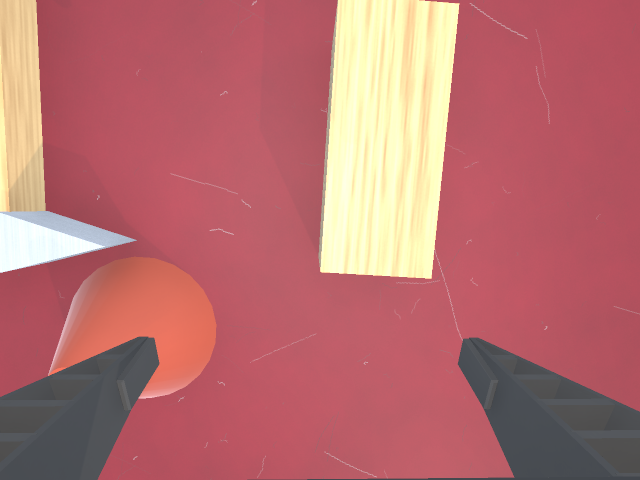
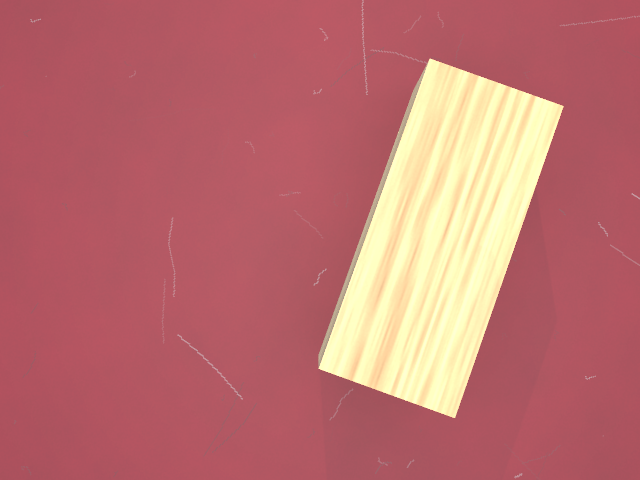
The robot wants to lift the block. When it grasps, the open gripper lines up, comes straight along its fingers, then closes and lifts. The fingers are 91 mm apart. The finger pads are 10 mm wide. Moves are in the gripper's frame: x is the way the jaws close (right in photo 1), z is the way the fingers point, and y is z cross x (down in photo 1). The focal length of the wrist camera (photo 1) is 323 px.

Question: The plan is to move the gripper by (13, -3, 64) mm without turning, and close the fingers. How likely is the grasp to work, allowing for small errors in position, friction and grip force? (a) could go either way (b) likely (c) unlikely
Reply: b
